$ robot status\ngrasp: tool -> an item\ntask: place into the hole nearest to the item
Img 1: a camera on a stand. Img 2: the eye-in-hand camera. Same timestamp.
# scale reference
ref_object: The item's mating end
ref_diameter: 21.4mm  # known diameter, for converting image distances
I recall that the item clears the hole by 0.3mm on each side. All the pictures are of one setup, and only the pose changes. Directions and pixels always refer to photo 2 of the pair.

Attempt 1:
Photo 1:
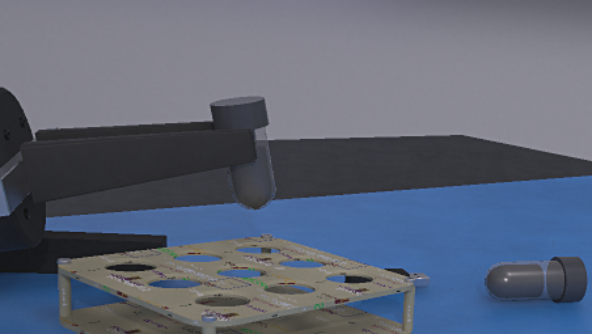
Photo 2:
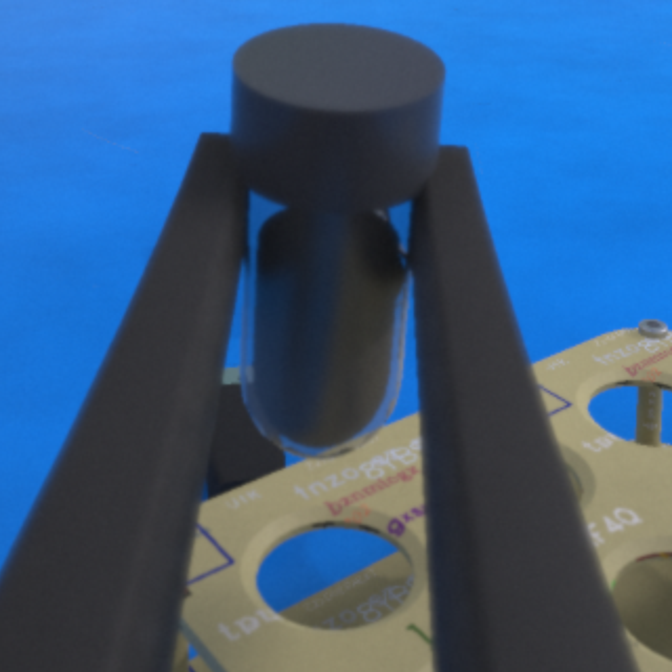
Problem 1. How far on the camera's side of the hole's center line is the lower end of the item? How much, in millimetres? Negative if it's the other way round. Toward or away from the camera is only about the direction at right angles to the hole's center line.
1
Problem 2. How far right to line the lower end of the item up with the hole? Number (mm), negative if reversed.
3
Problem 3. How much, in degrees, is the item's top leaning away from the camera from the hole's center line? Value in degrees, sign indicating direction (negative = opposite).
-11
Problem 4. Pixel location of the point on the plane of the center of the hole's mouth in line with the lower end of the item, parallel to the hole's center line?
(315, 568)

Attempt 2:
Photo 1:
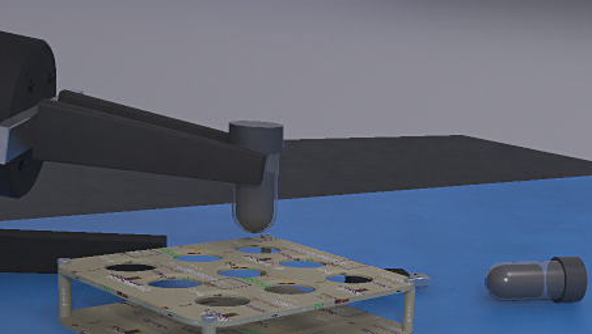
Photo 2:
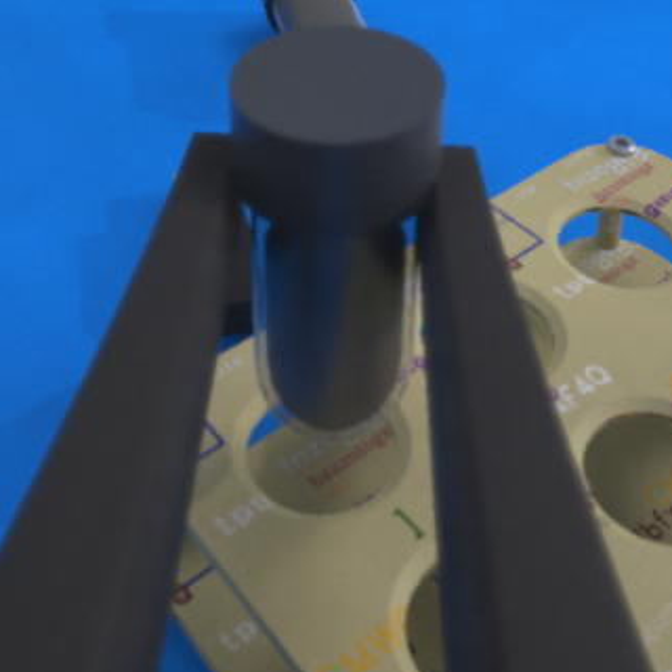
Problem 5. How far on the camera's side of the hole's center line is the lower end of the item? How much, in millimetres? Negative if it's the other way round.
2
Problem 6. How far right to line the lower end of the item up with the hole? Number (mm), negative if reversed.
-2
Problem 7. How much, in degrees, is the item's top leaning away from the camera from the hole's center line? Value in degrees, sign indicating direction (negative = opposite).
0
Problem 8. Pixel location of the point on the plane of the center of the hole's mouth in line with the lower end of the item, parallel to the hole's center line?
(332, 452)

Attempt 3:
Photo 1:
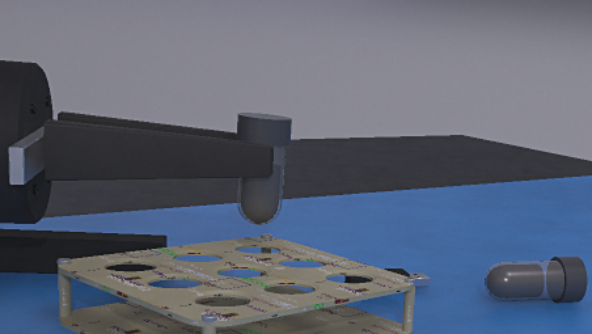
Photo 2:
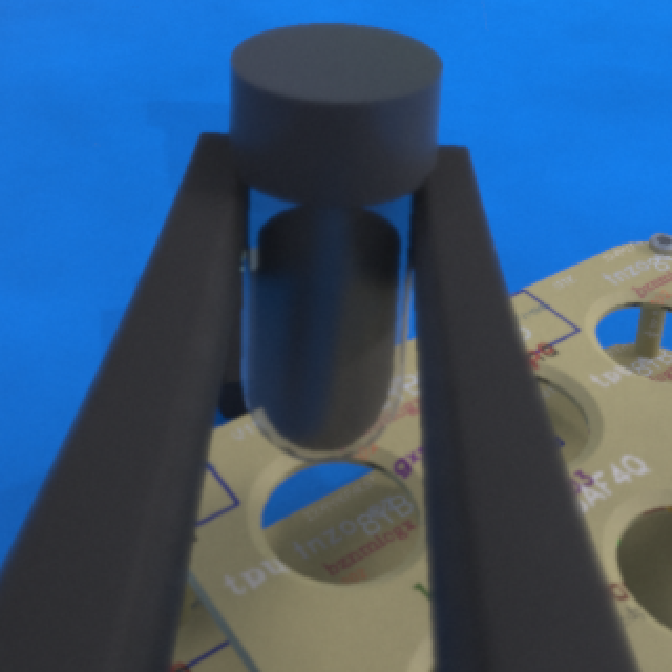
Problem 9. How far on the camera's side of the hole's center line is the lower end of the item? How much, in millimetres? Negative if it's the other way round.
0
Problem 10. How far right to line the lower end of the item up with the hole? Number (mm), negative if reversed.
3
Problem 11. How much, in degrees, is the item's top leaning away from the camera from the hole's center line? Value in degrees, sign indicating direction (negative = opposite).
2
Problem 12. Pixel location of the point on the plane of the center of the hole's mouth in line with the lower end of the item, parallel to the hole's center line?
(316, 509)
